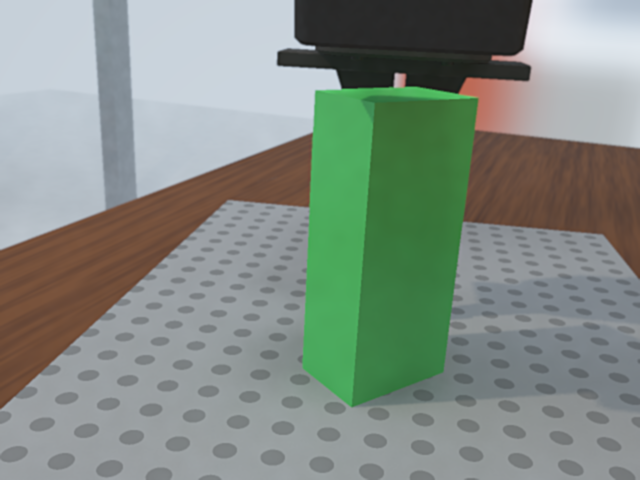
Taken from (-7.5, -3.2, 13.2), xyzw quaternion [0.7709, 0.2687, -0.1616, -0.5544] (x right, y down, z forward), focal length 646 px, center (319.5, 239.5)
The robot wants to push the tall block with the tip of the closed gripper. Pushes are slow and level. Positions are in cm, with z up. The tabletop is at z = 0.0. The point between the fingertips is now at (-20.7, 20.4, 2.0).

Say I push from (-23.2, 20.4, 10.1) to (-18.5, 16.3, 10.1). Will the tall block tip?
Yes.
